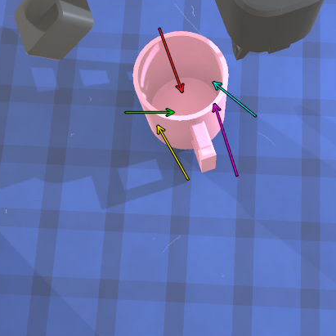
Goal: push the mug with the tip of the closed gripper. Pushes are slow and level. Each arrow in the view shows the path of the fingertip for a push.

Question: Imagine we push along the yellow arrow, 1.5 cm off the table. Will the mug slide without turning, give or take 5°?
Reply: No
